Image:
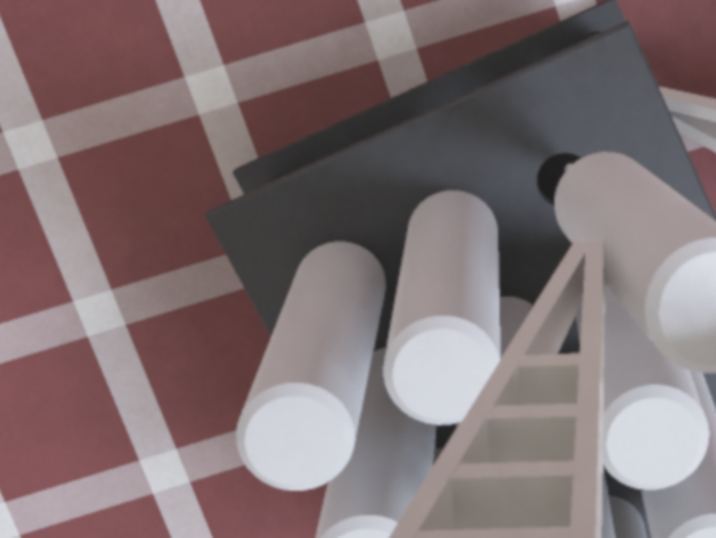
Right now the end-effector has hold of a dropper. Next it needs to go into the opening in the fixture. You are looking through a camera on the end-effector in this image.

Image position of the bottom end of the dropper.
[570, 169]
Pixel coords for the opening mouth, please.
[564, 180]
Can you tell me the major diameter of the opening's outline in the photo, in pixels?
57 px
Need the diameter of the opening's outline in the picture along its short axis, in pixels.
55 px
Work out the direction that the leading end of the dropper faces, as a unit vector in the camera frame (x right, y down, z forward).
[-0.22, -0.14, 0.97]
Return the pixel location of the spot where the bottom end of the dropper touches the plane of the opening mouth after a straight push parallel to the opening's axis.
[569, 163]
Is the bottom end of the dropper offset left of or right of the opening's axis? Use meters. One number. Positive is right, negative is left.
+0.0010
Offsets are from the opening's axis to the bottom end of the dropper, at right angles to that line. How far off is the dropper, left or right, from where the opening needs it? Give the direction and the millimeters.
1.0 mm right
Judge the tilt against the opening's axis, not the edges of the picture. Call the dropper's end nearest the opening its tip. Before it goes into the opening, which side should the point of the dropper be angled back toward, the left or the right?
It should be angled back toward the right.
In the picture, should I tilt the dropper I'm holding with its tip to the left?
No
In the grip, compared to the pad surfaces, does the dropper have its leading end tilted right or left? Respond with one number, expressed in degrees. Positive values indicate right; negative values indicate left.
-12
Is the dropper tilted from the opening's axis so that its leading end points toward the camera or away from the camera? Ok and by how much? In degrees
away, 4°
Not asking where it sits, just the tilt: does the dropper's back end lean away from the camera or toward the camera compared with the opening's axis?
toward
